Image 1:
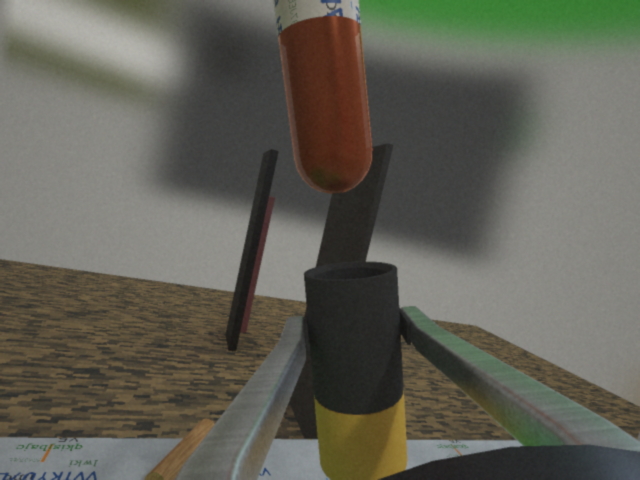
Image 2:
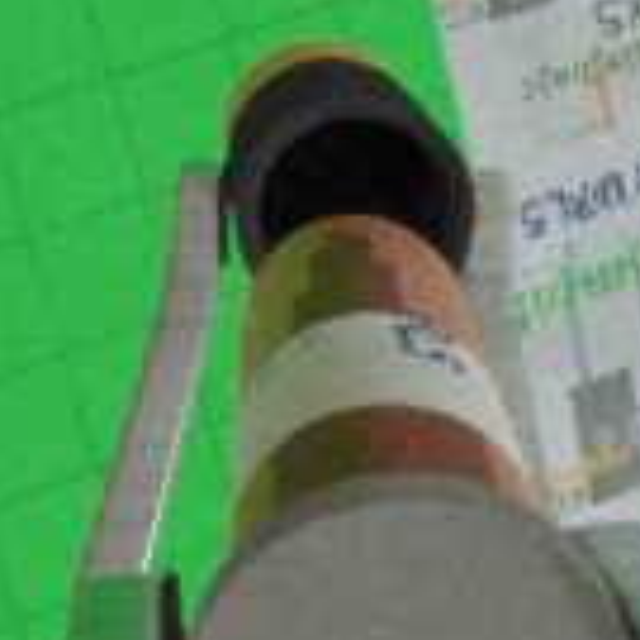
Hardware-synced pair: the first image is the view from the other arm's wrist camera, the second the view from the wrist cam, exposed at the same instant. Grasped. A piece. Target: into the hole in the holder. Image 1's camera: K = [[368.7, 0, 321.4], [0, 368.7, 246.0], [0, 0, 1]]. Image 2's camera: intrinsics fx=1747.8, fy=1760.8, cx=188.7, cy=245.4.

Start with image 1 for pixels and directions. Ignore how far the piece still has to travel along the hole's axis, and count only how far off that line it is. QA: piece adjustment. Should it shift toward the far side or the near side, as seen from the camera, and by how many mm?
Far side, 5.1 mm
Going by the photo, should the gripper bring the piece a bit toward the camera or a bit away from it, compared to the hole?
A bit away from the camera, 5.1 mm.
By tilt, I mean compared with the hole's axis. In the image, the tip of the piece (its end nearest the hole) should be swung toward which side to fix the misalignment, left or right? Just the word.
left
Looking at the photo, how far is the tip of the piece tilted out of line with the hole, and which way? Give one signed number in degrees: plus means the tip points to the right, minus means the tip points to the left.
2°
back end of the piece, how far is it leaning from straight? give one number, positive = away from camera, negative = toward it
-3°
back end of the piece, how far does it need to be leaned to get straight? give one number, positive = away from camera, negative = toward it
+3°
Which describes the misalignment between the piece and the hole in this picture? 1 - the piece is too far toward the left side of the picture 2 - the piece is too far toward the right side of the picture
1
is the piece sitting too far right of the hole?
no
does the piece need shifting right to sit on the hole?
yes
